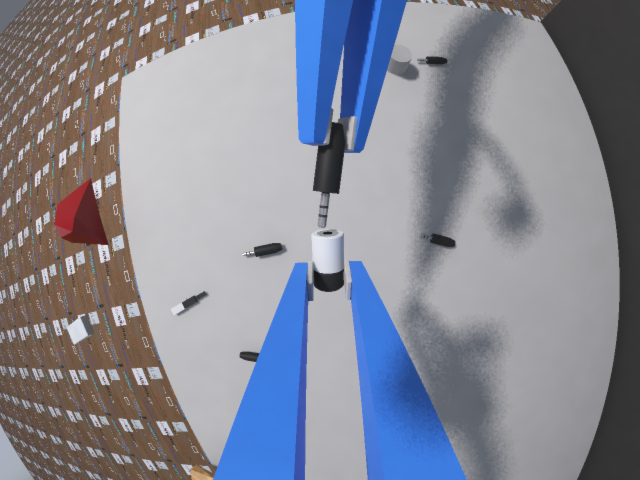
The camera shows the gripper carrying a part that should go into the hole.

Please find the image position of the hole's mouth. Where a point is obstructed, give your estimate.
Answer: x=327, y=233

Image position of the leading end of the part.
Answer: x=321, y=227

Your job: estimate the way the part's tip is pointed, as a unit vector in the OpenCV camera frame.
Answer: [-0.12, 0.96, 0.24]

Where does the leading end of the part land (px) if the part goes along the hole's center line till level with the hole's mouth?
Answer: x=321, y=234

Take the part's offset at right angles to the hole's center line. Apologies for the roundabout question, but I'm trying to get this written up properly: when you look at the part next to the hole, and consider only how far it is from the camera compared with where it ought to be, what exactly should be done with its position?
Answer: Move it farther from the camera

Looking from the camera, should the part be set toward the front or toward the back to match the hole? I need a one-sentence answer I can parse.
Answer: It should be set toward the back.

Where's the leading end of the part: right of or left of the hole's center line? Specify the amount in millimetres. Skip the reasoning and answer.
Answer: 2.4 mm left

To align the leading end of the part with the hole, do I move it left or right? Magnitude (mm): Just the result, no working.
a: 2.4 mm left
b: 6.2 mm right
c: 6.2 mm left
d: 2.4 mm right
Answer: d

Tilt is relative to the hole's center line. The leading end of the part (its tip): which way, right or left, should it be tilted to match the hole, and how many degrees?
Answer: Right, 8.5°
